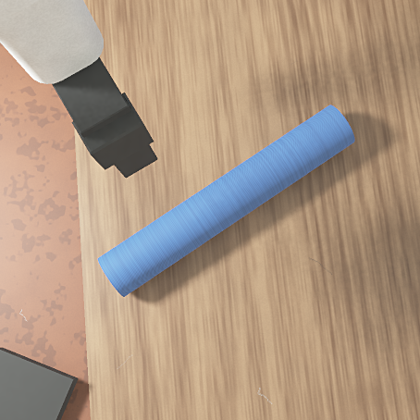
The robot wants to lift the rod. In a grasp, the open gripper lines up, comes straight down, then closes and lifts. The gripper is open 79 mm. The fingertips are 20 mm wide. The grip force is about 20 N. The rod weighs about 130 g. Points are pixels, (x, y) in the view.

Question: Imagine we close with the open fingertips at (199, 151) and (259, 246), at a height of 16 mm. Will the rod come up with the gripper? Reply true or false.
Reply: true
